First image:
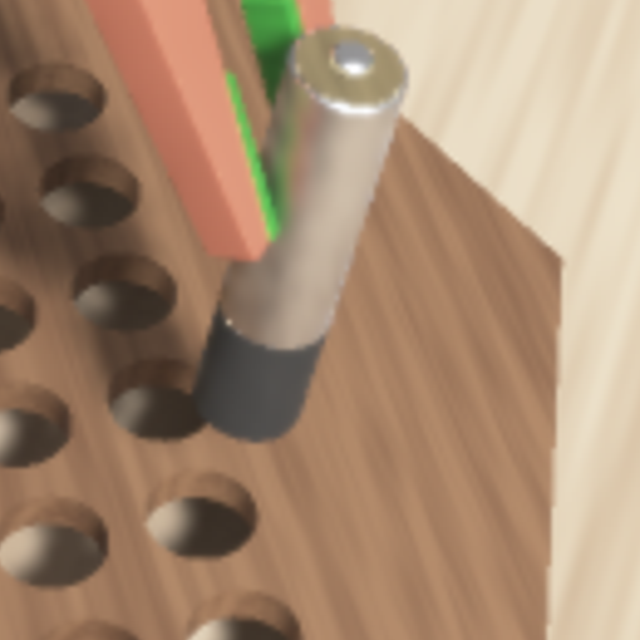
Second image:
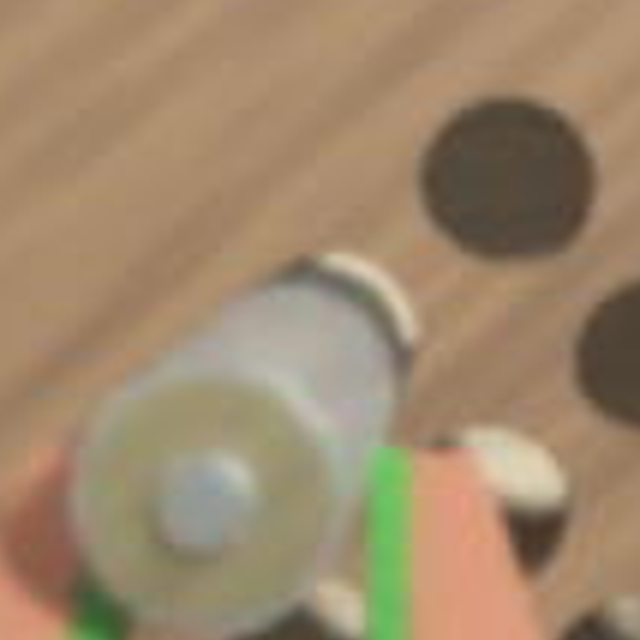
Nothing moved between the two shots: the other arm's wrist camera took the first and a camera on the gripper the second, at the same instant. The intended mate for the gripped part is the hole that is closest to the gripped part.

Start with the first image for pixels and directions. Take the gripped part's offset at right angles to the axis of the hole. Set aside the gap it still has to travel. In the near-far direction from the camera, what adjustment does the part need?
Move it farther from the camera.
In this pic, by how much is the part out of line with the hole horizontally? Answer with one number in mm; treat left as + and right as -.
-2.9 mm
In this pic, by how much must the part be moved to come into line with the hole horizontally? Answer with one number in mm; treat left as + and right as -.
+2.9 mm
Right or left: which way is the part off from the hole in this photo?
It's off to the right.
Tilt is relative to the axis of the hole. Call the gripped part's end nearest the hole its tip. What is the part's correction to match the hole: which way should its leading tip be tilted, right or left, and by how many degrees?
Right, 6 degrees
